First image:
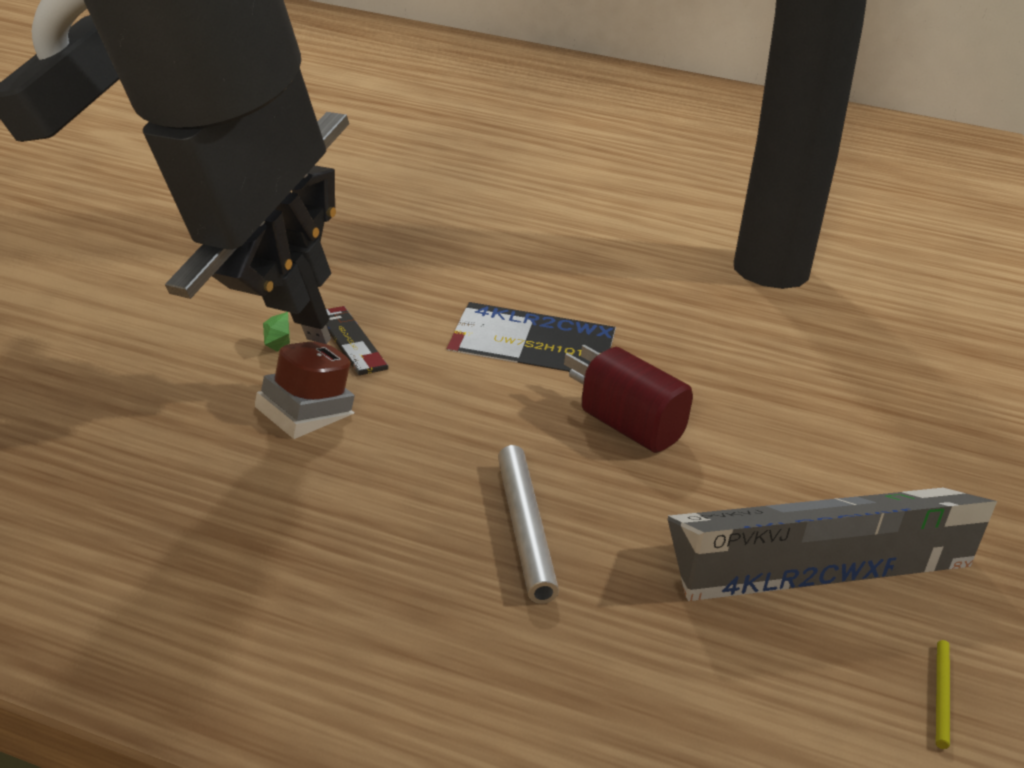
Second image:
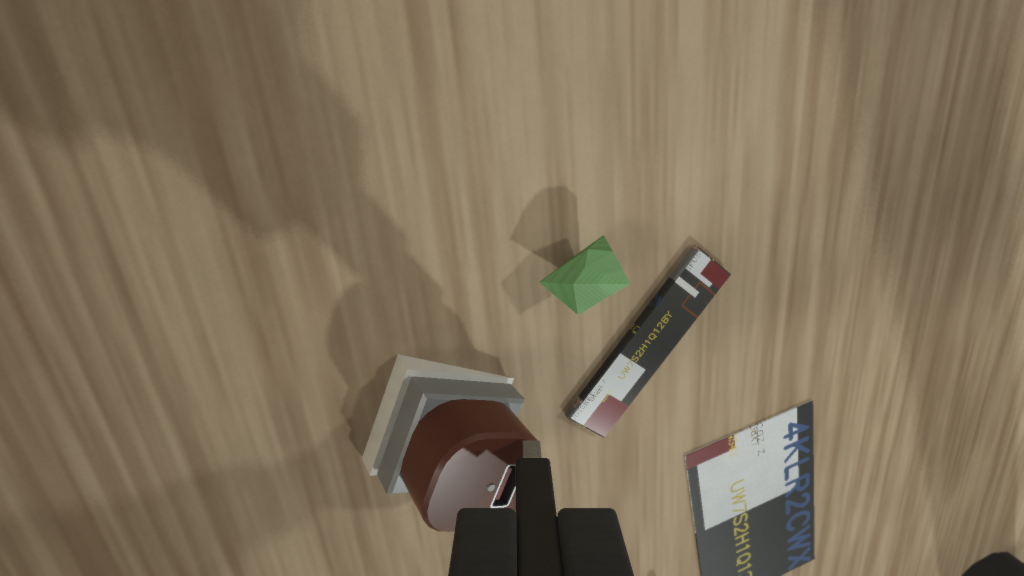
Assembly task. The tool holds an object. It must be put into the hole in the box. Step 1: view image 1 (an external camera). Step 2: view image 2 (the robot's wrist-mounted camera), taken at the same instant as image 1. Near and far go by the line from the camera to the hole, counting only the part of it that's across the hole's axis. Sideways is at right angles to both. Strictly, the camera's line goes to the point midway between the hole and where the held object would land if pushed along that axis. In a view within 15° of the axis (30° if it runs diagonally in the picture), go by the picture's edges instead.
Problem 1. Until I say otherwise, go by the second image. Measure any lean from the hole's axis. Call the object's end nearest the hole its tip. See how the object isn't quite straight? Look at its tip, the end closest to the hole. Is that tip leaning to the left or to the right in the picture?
Right

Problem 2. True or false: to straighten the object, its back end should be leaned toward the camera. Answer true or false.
false

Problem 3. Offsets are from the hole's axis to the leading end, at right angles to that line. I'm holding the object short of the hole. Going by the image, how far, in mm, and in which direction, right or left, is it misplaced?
8 mm, right

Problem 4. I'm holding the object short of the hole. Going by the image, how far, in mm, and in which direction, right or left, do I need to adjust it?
8 mm, left

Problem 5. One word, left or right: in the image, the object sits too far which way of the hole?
right

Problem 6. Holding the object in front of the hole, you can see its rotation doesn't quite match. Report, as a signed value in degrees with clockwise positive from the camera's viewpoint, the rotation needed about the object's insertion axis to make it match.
+21 degrees

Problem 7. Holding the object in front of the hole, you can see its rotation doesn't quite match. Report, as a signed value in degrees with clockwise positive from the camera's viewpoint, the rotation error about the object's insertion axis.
-21 degrees

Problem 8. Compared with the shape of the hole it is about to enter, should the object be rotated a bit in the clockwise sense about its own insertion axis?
Yes

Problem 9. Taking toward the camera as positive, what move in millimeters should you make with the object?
-5 mm

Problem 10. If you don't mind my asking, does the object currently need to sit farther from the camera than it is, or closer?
farther
